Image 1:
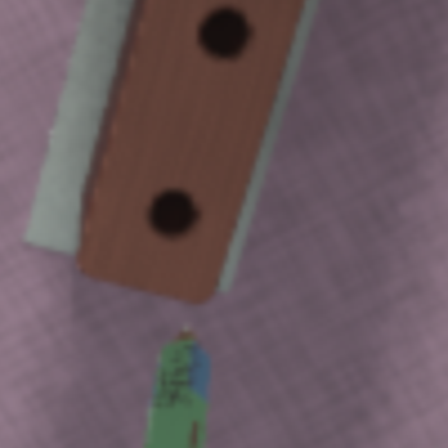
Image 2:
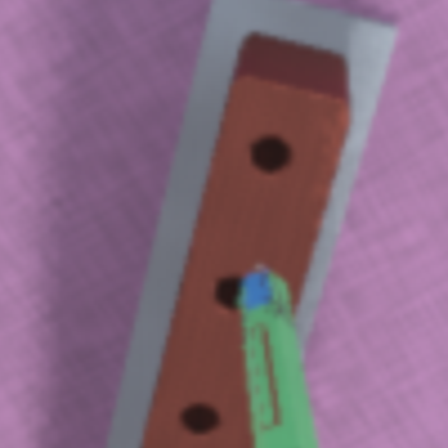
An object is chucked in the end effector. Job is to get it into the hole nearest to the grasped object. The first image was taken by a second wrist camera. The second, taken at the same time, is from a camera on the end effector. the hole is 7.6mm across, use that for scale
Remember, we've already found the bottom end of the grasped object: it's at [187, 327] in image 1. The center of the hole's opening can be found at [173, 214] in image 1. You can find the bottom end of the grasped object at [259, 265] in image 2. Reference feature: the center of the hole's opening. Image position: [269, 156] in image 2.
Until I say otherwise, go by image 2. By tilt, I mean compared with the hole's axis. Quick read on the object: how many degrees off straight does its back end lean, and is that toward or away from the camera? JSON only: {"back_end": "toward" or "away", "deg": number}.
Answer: {"back_end": "toward", "deg": 4}
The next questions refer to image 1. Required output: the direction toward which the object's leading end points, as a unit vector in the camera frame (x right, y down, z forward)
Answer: [0.10, -0.39, 0.91]
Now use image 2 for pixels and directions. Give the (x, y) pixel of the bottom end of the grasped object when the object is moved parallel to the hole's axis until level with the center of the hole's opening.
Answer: [270, 156]
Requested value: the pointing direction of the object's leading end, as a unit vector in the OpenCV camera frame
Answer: [-0.08, -0.28, 0.96]
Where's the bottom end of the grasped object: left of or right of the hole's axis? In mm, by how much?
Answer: 0 mm
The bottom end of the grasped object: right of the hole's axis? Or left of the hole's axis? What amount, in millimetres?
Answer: 0 mm
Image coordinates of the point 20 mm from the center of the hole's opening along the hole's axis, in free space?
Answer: [265, 193]
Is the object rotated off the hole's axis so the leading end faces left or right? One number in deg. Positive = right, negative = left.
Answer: -5
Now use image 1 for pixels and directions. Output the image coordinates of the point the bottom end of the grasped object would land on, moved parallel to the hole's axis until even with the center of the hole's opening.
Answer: [172, 214]
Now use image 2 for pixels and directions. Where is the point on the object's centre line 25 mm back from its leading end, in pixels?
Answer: [268, 328]
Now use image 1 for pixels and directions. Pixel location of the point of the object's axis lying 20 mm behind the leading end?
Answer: [179, 395]
